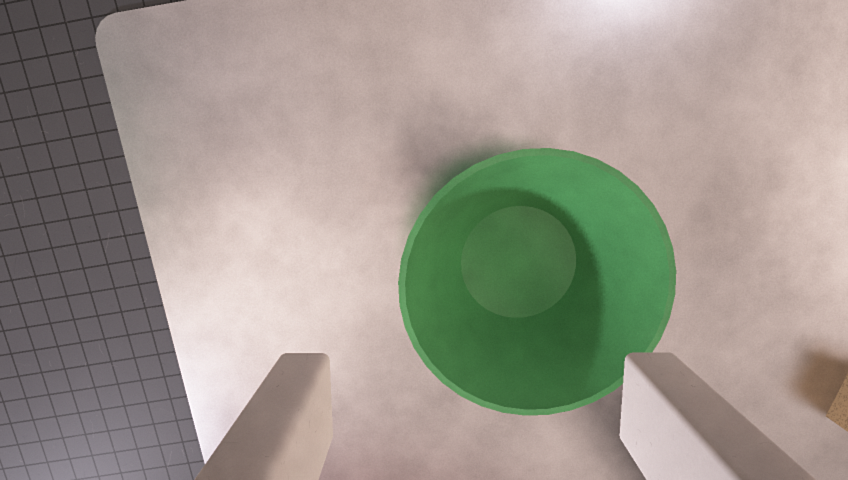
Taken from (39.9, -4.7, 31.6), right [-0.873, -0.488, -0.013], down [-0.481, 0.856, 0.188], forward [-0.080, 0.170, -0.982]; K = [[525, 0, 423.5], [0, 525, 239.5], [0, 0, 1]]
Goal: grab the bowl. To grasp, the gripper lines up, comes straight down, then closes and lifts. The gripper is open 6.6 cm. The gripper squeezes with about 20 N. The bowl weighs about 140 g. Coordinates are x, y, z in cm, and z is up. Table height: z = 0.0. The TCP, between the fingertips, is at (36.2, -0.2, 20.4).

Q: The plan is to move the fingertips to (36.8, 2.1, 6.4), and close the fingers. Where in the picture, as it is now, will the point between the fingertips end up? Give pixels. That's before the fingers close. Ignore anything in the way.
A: (418, 293)

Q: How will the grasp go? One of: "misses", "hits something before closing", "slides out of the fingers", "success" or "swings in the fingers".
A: misses

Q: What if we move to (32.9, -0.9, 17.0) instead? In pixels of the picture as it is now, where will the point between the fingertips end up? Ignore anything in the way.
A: (572, 373)

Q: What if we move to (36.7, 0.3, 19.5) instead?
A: (445, 385)
